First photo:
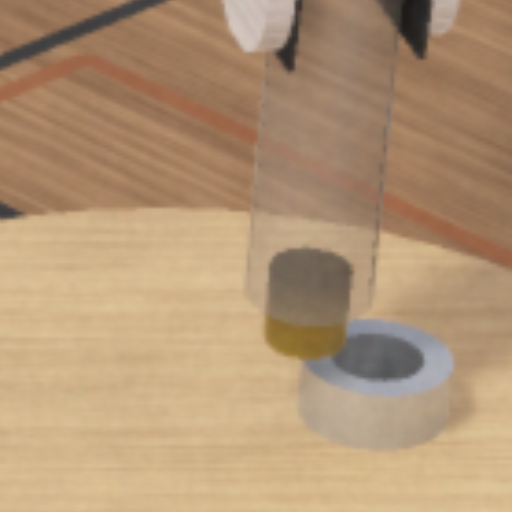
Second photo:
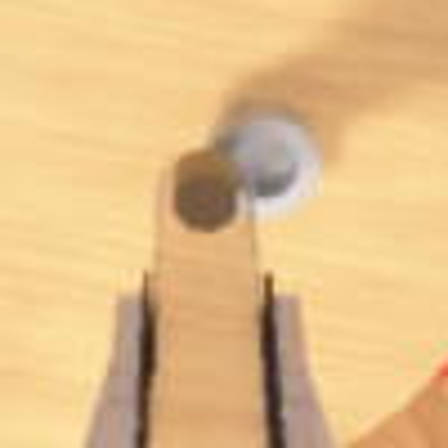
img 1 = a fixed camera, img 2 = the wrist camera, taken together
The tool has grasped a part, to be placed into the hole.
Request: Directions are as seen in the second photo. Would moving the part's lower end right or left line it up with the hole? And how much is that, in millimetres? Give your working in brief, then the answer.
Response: Tip at (205, 174), hole at (263, 169)
Gap along the axis ≈ 2.6 mm
Pushed straight in, it lands at (204, 165)
Its miss has a component of 58.3 px left
Scale that way ≈ 7.34 px/mm
Offset = 58.3 / 7.34 = 7.9 mm
=> 7.9 mm right
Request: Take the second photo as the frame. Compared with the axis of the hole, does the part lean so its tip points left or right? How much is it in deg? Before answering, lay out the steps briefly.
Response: Tip at (205, 174)
50 mm back along its center line: (208, 401)
If it were straight, that would be at (208, 401)
The difference has a component of 0.0 px right
At about 9.44 px/mm, that's 0.0 / 9.44 = 0.0 mm
Its rear end leans asin(0.0 / 50) = 0° that way
=> 0°
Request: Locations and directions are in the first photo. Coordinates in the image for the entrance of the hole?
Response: (377, 357)
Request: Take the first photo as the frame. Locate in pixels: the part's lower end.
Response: (304, 340)
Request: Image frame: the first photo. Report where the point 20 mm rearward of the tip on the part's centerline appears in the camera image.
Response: (321, 162)
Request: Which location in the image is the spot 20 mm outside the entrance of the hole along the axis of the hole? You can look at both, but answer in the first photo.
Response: (395, 180)
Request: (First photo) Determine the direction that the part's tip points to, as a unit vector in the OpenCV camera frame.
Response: [-0.10, 0.94, 0.34]
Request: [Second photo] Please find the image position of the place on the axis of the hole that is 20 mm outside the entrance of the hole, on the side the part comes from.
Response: (270, 245)
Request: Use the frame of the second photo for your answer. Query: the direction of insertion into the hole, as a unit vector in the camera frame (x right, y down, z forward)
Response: [0.00, -0.53, 0.85]
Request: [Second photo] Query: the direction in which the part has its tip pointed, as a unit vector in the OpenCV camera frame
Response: [0.00, -0.53, 0.85]
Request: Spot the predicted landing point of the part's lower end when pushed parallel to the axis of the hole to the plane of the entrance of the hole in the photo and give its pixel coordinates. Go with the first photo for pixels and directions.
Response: (302, 362)
